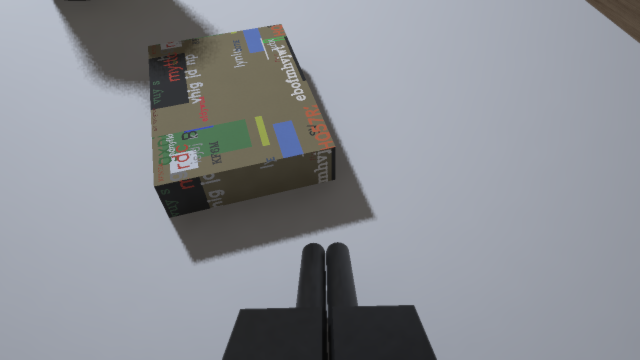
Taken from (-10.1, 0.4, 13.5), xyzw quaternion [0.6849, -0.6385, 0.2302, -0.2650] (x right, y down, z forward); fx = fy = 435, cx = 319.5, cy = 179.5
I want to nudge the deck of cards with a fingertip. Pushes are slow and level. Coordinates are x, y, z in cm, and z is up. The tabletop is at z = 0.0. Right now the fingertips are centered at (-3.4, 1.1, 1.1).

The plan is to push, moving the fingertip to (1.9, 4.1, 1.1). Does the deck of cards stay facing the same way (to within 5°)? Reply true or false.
true

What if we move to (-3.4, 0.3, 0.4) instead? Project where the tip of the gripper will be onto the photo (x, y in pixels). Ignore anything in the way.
(348, 287)
